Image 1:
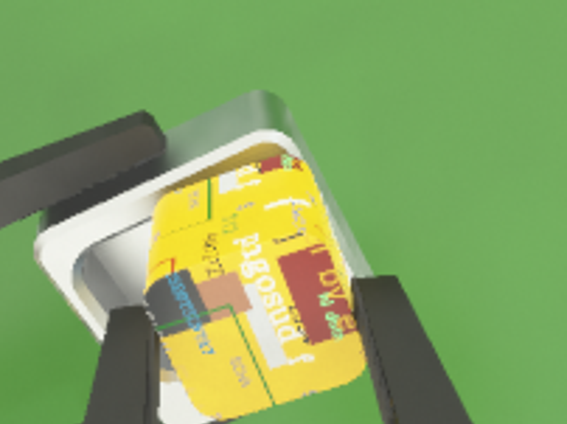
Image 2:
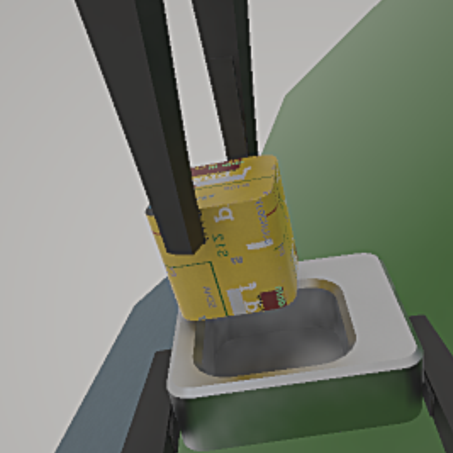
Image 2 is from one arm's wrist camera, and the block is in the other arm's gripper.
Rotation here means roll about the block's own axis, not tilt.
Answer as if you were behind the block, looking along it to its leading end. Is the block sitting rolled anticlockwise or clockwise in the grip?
Anticlockwise

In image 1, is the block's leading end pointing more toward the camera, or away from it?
Away
